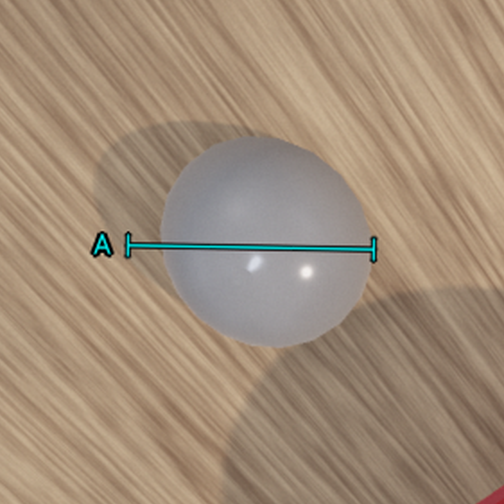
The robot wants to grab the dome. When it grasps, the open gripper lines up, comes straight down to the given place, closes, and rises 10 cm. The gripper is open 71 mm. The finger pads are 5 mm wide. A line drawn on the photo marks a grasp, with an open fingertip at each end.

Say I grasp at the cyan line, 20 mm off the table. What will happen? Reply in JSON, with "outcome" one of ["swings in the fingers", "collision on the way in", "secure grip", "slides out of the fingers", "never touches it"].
{"outcome": "slides out of the fingers"}
